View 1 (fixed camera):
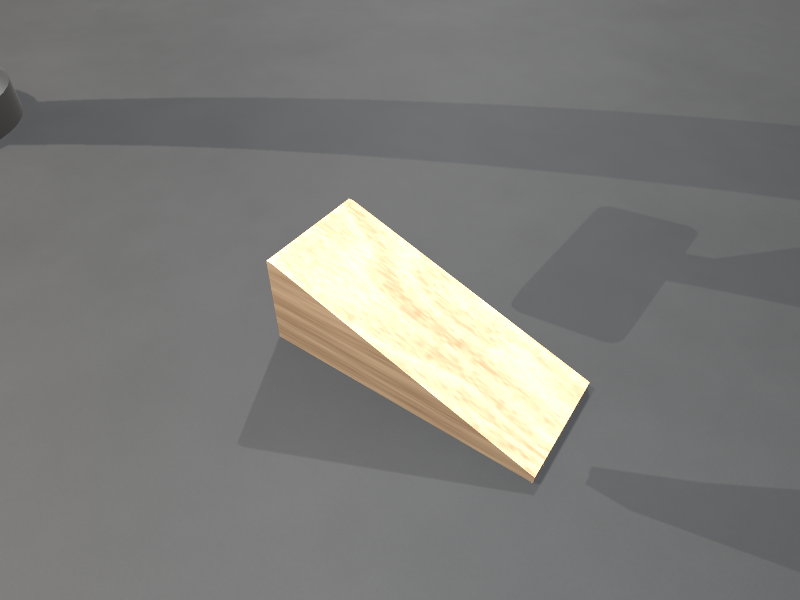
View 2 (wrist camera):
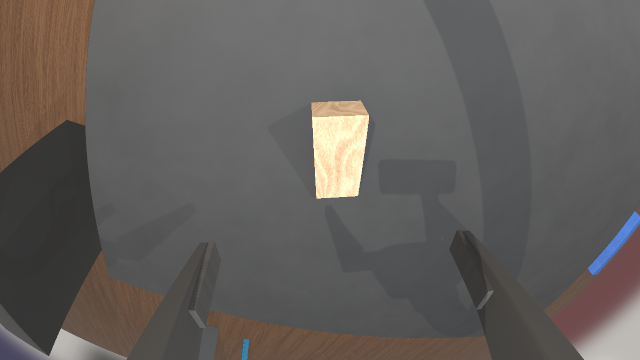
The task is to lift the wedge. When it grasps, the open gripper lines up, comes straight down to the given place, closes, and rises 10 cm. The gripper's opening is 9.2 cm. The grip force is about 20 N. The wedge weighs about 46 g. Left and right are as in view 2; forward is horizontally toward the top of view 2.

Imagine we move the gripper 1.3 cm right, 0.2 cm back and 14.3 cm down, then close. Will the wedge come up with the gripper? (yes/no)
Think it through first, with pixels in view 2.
Open fingertips: [279, 115] and [392, 113]
Their height above the table: 1.2 cm
Way in: clear.
The fingers overlap it by 2.3 cm from their tips.
Width at the pads: 4.0 cm
Once gripped, the pads press on it head-on.
Weight: about 46 g
Center of mass: [338, 145], 2.8 cm horizontally from the middle of where it's gripped
The pads can hold that.
Answer: yes
